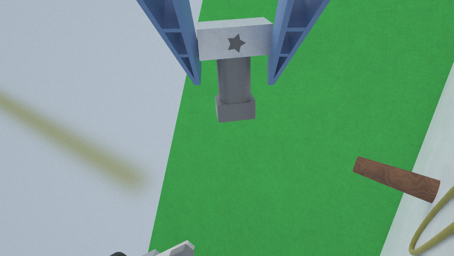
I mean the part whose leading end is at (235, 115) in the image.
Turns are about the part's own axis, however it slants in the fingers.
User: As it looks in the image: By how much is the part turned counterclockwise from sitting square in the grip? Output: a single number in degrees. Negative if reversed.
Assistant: 10

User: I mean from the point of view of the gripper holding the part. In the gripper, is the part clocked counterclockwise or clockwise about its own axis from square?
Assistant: counterclockwise

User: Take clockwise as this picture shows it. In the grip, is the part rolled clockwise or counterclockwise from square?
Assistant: counterclockwise
